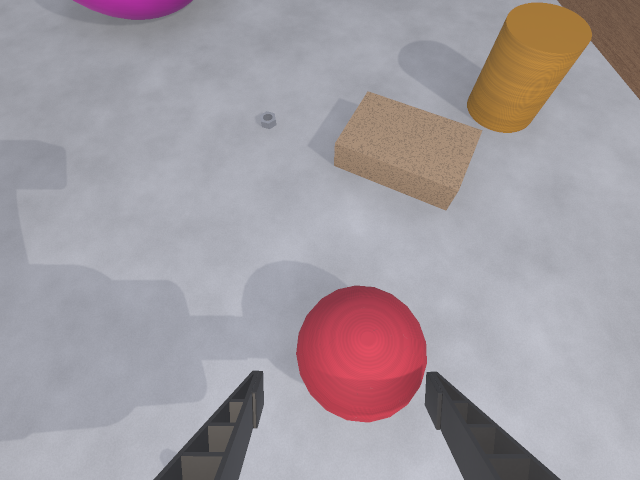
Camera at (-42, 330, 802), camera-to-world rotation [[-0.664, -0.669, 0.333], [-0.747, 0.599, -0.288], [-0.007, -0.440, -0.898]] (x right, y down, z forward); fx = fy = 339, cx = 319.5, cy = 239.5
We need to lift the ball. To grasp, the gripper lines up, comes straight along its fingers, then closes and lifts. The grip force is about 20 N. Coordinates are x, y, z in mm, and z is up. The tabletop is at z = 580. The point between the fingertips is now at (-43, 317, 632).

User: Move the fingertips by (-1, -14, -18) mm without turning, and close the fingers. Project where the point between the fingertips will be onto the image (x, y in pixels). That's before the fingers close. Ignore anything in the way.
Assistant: (363, 372)

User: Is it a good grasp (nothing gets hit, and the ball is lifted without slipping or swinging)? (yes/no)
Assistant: yes
